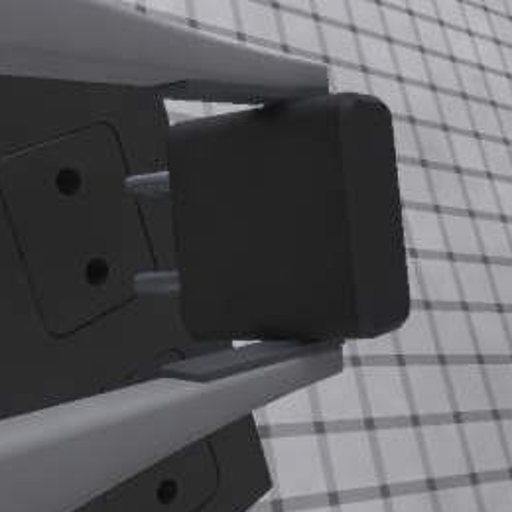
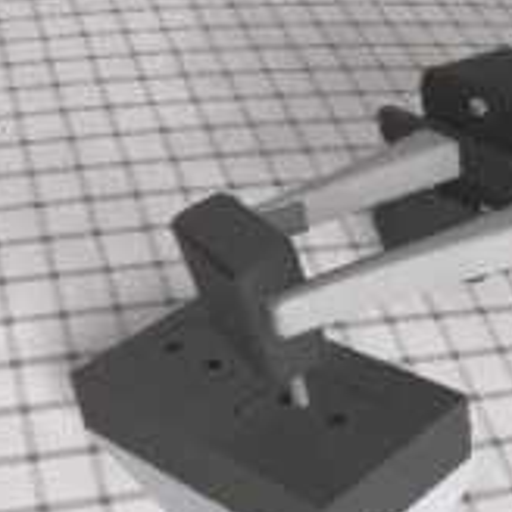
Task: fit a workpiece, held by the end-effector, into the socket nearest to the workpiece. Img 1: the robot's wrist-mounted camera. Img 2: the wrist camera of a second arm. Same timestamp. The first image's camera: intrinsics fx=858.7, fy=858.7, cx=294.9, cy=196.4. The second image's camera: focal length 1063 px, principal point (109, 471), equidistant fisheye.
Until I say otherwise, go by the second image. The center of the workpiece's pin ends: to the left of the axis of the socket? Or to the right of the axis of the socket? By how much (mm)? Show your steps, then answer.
Leading end at (285, 385), socket at (310, 408)
Gap along the axis ≈ 8.9 mm
Pushed straight in, it lands at (289, 412)
Its miss has a component of 21.4 px to the left
Scale that way ≈ 3.58 px/mm
Offset = 21.4 / 3.58 = 6.0 mm
So: left, 6.0 mm
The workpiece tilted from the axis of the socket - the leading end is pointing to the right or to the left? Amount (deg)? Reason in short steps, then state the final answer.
Leading end at (285, 385)
50 mm back along its center line: (231, 239)
If it were straight, that would be at (255, 222)
The difference has a component of 26.7 px to the left
At about 4.03 px/mm, that's 26.7 / 4.03 = 6.6 mm
Its tail end leans asin(6.6 / 50) = 8° that way, so its leading end points to the right
So: right, 8°
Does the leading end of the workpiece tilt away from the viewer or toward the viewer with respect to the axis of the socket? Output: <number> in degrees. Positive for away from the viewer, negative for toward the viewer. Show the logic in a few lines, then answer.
If it were straight, the workpiece would be seen about 57° from end-on
It's seen about 50° from end-on
Its tail end leans 57 - 50 = 7° toward the viewer, so its leading end points away from the viewer
So: 7
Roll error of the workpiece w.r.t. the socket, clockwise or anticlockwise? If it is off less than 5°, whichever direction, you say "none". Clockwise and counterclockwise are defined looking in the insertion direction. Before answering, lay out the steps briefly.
Across its leading end, its midline runs from (278, 389) to (291, 382)
Matched to the socket, that would run from (280, 390) to (290, 381)
So it's rolled about 17° clockwise
So: clockwise
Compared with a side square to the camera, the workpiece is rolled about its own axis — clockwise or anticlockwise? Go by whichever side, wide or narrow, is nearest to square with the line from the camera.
anticlockwise
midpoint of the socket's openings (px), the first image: (83, 227)
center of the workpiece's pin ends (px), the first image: (134, 236)
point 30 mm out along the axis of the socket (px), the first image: (186, 224)
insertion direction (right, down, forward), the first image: [-0.76, 0.04, 0.65]
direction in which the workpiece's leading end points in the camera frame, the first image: [-0.85, 0.10, 0.51]
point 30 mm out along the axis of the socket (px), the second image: (296, 316)
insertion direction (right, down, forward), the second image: [0.23, 0.78, 0.59]
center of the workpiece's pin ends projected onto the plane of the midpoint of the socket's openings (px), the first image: (106, 236)
